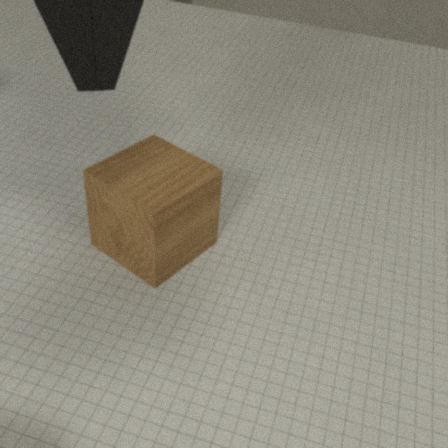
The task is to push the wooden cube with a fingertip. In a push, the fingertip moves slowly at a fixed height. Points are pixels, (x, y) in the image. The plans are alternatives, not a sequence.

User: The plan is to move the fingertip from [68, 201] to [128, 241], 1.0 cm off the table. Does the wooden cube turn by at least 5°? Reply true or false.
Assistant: true

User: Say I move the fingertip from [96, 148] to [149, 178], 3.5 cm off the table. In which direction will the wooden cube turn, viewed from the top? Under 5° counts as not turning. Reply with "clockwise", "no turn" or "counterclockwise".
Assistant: clockwise

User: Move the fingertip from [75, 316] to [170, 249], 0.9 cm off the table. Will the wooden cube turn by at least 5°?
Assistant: Yes.
